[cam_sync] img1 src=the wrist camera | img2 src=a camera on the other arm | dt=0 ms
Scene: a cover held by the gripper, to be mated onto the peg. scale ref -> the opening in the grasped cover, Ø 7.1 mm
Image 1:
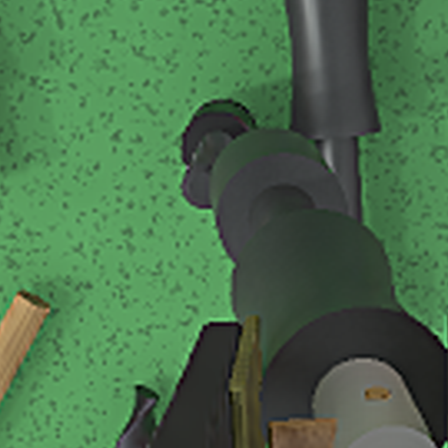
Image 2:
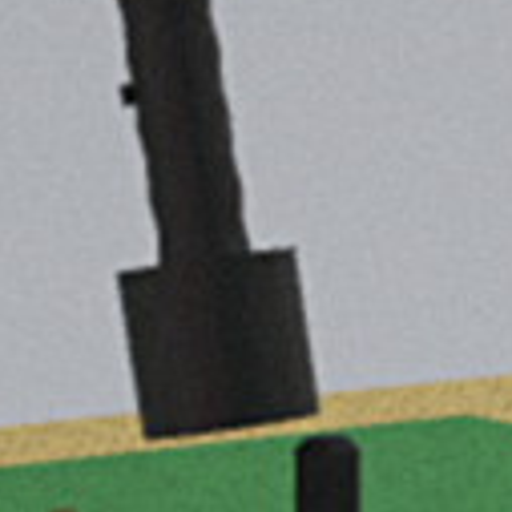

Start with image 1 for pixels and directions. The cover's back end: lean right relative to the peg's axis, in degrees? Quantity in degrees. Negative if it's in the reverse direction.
+5.8
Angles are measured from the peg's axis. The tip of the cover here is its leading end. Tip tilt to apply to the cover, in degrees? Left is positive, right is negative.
-5.8°
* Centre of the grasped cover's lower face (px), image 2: (232, 427)
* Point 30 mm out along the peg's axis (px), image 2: (319, 134)
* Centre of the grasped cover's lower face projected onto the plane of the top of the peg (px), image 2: (232, 442)
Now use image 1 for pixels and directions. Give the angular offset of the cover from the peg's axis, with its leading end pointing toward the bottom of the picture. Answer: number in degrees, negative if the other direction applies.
-7.1
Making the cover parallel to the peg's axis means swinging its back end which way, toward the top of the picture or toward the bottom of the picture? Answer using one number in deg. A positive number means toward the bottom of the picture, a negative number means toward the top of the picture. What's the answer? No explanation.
-7.1
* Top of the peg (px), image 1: (204, 187)
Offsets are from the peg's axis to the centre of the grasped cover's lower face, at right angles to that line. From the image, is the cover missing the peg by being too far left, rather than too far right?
No
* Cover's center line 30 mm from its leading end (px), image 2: (184, 123)
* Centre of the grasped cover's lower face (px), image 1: (270, 187)
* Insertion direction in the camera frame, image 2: [0.01, 0.98, 0.21]
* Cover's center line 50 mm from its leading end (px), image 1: (316, 298)
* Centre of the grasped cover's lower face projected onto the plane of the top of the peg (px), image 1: (270, 186)
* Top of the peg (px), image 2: (326, 436)
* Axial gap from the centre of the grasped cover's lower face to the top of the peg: 1.5 mm
